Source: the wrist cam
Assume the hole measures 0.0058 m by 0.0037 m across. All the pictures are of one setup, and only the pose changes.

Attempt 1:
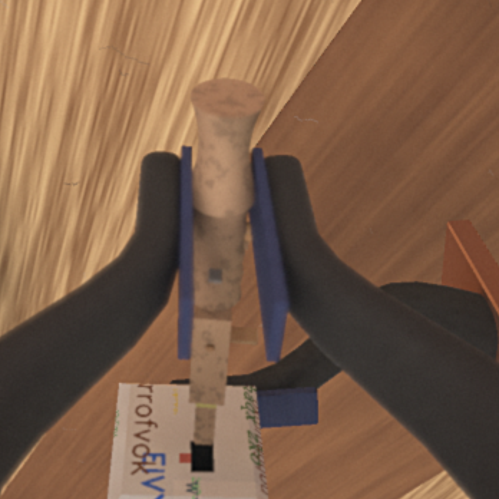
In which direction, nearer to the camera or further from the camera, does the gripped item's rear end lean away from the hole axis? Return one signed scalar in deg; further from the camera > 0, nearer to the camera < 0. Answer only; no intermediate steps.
5
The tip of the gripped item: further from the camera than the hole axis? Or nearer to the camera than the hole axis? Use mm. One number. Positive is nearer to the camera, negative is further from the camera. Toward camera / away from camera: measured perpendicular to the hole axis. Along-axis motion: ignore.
-0.1
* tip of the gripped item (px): (203, 434)
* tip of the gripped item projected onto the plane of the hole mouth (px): (202, 456)
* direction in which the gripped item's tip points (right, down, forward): [-0.04, 0.91, 0.40]

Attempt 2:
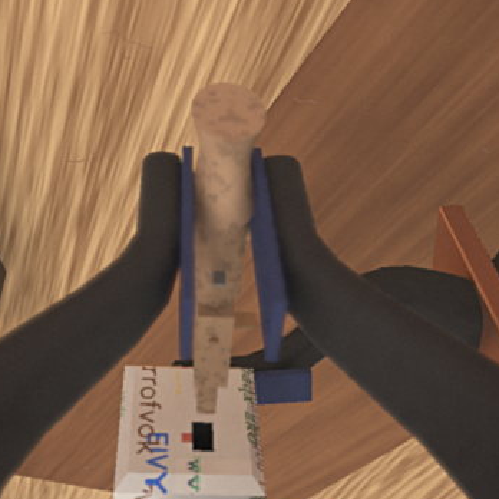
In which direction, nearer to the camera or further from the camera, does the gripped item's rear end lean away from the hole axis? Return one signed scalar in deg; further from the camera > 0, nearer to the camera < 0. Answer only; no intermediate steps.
0
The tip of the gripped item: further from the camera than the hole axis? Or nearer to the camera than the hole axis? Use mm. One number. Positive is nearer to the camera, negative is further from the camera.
0.0
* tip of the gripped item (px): (205, 403)
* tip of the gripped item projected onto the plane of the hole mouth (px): (202, 436)
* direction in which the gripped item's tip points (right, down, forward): [-0.03, 0.84, 0.54]

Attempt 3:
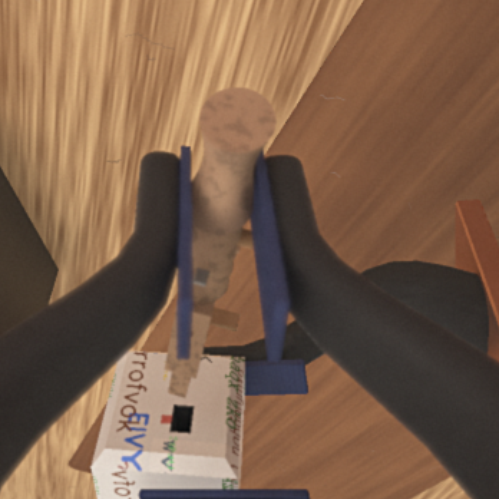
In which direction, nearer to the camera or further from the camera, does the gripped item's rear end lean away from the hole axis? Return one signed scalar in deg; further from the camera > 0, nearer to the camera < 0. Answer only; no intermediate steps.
-6
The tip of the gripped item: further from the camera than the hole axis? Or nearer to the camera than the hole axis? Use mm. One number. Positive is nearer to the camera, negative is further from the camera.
0.1
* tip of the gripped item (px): (179, 385)
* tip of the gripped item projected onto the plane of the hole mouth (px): (182, 419)
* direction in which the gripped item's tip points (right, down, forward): [-0.13, 0.79, 0.60]

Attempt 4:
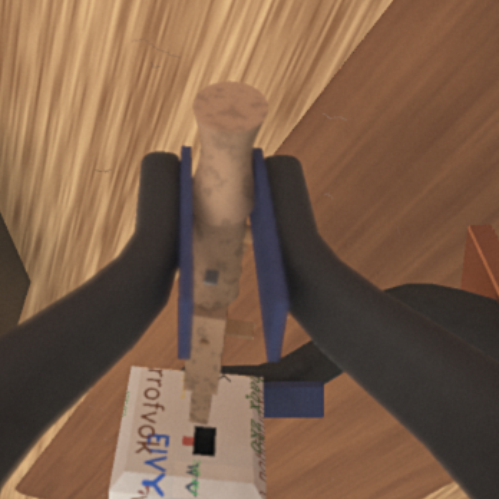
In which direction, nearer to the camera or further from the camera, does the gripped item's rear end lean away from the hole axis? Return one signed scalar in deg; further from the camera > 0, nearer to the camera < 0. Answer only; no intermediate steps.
0
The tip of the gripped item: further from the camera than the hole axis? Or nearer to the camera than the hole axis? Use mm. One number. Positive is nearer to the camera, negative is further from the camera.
-0.4
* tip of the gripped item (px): (200, 413)
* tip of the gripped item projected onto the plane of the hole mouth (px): (198, 438)
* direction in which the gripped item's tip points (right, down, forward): [-0.05, 0.87, 0.50]
